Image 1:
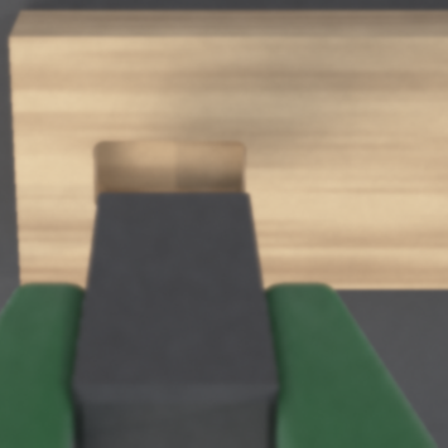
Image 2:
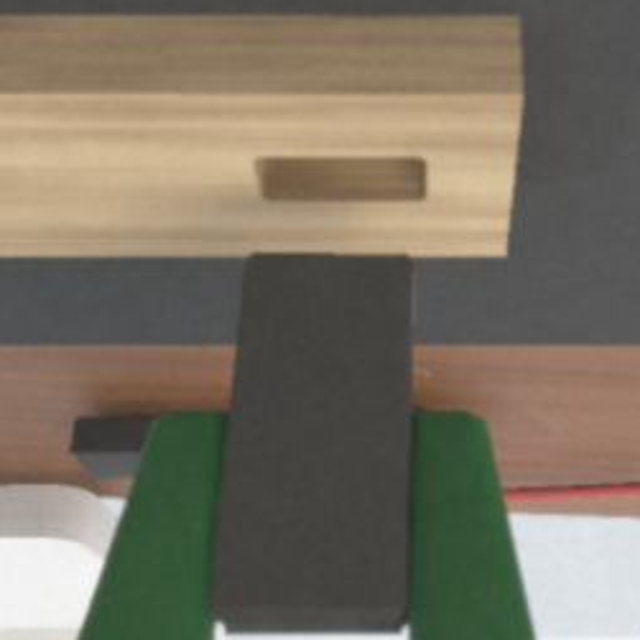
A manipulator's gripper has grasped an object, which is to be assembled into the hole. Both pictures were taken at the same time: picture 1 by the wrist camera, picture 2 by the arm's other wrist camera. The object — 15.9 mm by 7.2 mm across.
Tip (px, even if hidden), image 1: [173, 219]
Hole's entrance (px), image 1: [169, 176]
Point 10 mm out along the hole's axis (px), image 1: [169, 218]
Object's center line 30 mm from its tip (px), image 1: [175, 403]
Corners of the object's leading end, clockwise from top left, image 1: [103, 192], [244, 192], [243, 244], [104, 244]
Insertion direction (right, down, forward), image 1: [0.00, -0.29, 0.96]
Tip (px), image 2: [332, 265]
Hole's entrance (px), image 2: [342, 179]
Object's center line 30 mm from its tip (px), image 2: [312, 585]
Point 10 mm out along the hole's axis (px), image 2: [337, 266]
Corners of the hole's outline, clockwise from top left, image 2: [250, 156], [426, 156], [427, 201], [262, 201]
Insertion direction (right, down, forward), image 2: [0.00, -0.85, 0.52]
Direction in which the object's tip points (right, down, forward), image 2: [0.00, -0.85, 0.53]
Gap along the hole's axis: 10 mm
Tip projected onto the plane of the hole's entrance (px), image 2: [337, 179]
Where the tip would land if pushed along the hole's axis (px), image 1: [174, 176]
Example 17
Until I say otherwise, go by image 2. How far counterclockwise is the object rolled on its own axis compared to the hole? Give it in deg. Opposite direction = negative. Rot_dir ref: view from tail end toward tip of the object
0
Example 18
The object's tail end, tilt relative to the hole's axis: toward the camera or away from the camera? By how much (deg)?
0°
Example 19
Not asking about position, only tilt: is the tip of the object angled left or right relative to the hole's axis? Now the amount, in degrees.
0°
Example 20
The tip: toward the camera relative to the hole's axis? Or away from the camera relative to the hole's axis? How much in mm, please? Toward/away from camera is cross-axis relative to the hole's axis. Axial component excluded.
0 mm
